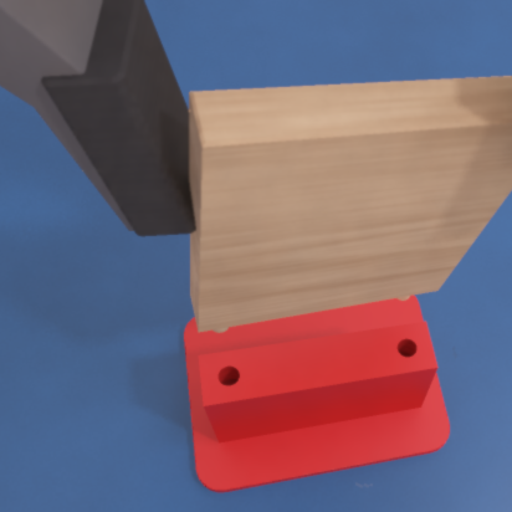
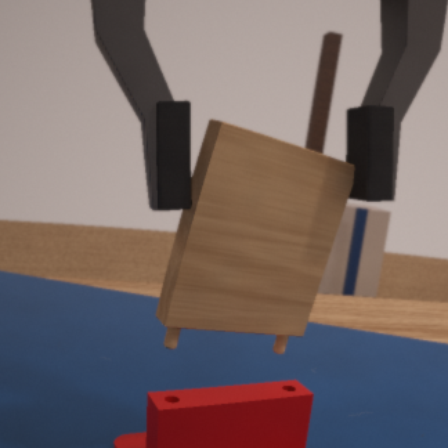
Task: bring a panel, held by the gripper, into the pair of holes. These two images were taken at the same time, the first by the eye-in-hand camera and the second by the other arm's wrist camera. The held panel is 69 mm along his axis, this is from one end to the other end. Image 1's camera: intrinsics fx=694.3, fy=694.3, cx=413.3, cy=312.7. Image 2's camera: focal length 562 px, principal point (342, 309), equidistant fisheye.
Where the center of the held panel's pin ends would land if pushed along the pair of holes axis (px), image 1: (314, 331)
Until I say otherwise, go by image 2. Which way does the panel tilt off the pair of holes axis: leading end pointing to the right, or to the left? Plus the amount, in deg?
9 degrees left
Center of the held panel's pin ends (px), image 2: (226, 350)
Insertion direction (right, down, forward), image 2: [-0.16, 0.96, 0.25]
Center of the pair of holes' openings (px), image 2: (233, 393)
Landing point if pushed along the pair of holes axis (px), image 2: (223, 384)
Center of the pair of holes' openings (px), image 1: (320, 361)
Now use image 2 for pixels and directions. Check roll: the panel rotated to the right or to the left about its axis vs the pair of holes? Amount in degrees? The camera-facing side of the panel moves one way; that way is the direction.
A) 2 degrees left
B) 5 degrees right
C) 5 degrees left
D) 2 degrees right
B
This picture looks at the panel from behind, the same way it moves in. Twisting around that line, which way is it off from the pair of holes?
Counterclockwise.
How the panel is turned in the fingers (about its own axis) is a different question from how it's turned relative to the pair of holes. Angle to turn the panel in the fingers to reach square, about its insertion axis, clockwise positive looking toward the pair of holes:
+14°
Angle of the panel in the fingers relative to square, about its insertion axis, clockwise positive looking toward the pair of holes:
-14°
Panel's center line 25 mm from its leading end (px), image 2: (247, 277)
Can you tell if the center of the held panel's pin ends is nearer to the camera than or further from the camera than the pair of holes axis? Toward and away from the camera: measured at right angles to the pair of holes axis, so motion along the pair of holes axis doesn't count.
Further
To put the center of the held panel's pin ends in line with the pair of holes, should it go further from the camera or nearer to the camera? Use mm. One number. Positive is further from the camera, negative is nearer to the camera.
-7.0
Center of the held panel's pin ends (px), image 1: (314, 308)
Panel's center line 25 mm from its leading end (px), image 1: (335, 255)
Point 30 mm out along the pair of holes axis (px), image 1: (321, 302)
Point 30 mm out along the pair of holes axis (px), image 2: (242, 304)
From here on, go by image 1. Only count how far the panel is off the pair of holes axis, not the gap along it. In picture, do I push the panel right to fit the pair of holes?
Yes
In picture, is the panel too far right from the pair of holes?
No
